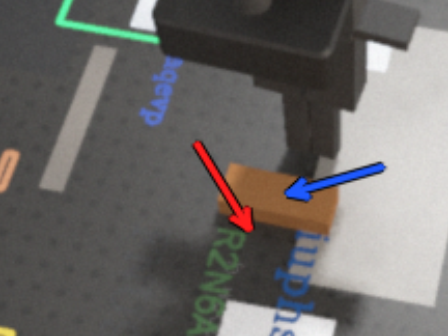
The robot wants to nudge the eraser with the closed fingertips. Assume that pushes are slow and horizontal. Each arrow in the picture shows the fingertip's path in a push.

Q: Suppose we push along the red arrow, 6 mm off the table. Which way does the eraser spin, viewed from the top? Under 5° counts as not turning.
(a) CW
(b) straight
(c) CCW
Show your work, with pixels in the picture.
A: The push goes from (197, 144) to (248, 227).
In the picture, it goes mostly down.
The center of mass is at (279, 199).
The push's line passes left of the center of mass.
Pushing down, left of the center of mass, turns it counterclockwise.
Answer: c
